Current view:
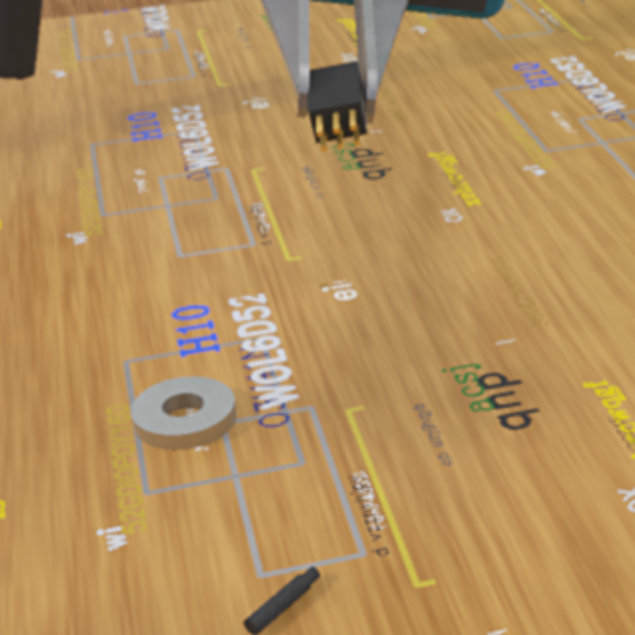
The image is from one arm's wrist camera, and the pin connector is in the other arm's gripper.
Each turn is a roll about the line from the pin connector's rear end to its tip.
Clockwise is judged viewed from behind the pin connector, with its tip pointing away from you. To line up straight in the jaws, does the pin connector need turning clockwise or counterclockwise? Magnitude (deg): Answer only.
counterclockwise, 17°

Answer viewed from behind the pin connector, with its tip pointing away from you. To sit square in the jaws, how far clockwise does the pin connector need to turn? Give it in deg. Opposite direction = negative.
-17

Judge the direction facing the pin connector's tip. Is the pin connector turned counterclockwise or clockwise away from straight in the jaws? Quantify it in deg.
counterclockwise, 17°

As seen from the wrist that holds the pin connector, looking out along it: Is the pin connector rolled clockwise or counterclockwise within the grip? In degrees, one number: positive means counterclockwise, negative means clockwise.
-17
